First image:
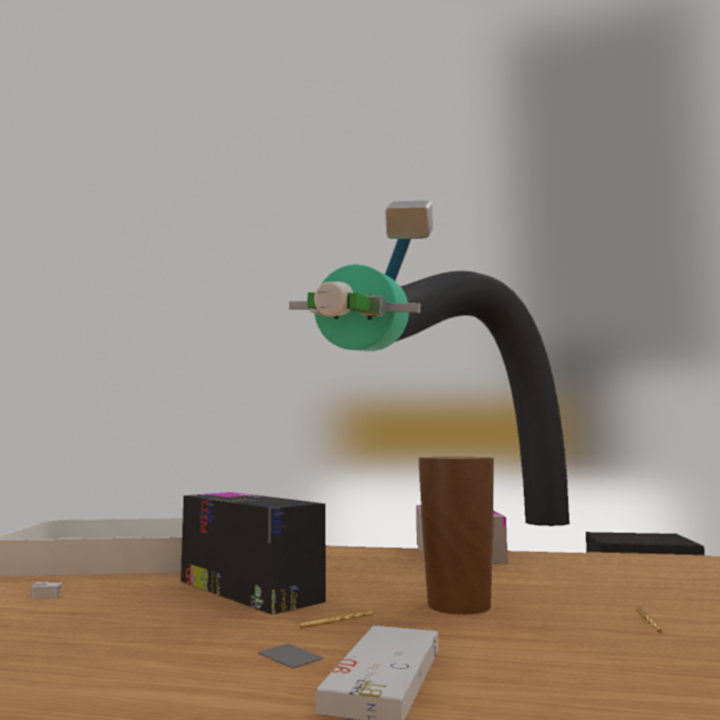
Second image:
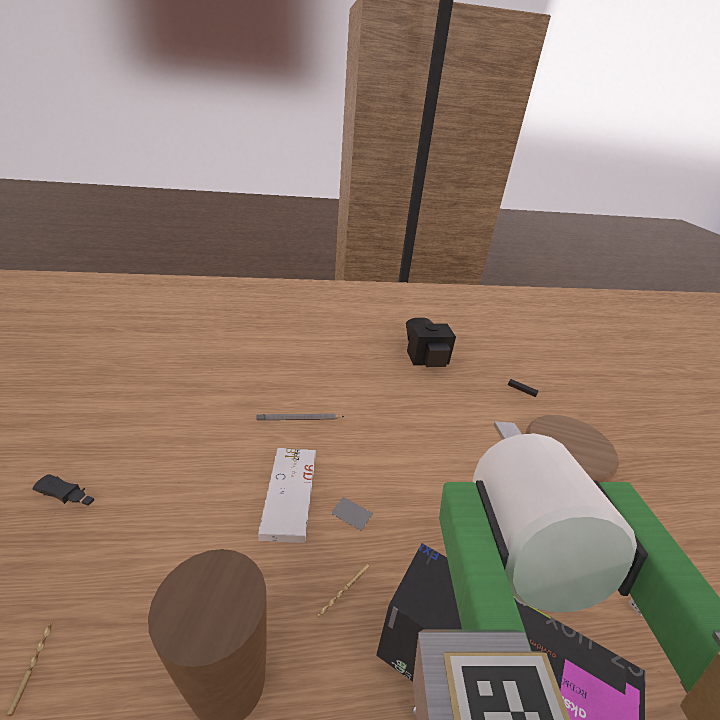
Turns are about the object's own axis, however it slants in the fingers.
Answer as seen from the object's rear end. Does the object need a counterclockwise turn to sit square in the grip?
Yes
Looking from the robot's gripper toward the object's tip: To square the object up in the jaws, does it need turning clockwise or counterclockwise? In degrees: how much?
Counterclockwise, 5°
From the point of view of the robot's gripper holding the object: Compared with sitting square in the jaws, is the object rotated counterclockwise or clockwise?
Clockwise
